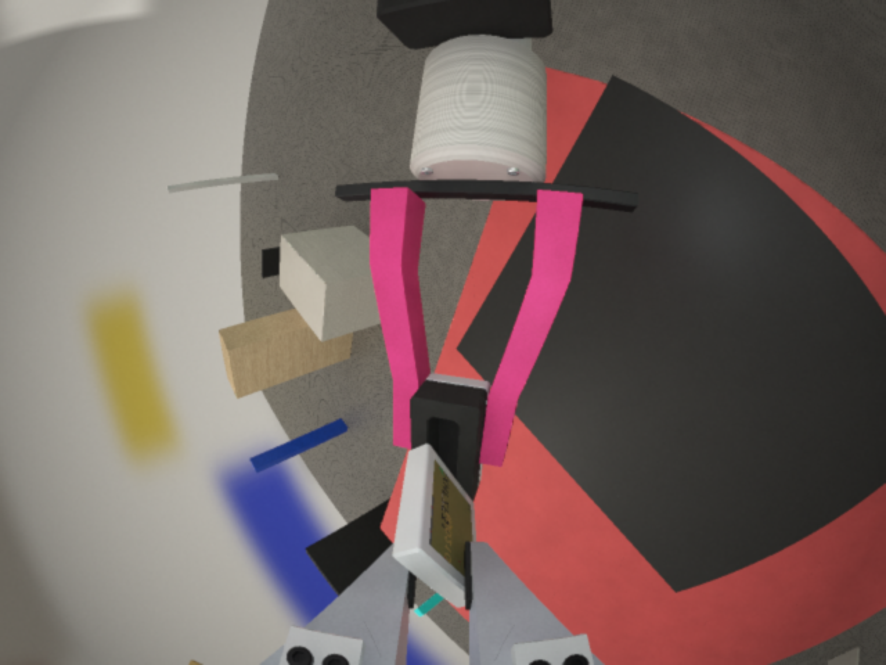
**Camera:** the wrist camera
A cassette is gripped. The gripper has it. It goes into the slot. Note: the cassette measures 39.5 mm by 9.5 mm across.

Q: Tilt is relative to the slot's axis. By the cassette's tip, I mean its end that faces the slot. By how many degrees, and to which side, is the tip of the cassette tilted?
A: 15.5° to the left
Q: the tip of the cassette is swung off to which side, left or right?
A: left
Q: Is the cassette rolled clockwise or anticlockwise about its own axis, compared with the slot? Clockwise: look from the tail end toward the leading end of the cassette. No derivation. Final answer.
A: Anticlockwise
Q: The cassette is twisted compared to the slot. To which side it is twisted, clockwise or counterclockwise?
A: Counterclockwise
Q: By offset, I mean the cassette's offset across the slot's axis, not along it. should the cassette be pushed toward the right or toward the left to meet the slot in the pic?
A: toward the left
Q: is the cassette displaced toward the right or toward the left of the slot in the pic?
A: toward the right
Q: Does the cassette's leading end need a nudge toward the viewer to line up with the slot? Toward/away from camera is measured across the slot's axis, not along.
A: Yes
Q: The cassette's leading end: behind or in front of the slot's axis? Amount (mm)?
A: 4.6 mm behind
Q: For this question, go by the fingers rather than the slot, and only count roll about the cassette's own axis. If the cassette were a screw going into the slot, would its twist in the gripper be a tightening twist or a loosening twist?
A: It would be a loosening twist of 30.1 degrees.
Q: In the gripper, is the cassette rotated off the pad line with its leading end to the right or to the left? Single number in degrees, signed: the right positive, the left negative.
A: 0.0
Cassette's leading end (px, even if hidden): x=443, y=479
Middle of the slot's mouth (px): x=441, y=462
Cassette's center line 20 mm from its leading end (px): x=442, y=515
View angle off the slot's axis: 42.6 deg
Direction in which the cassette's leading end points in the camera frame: [0.02, -0.34, 0.94]
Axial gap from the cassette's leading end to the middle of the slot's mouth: 3.9 mm
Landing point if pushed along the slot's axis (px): x=445, y=473
